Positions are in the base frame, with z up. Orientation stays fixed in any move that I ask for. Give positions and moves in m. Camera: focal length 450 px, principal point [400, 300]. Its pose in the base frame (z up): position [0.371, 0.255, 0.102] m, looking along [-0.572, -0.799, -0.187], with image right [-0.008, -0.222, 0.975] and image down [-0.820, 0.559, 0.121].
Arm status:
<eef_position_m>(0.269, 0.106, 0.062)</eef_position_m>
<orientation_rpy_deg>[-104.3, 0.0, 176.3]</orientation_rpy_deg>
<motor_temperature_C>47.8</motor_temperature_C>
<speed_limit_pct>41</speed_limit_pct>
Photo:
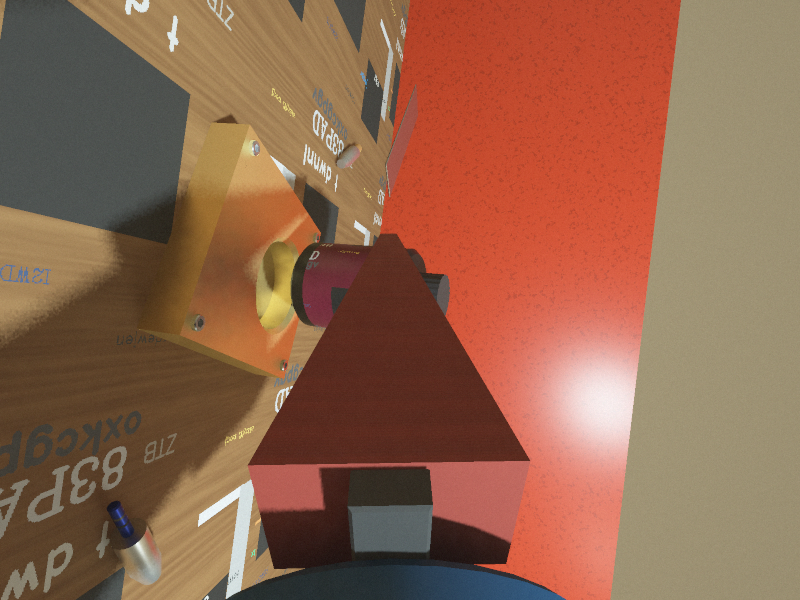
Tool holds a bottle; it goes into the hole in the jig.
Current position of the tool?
(0.269, 0.106, 0.062)
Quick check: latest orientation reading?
[-104.3, 0.0, 176.3]
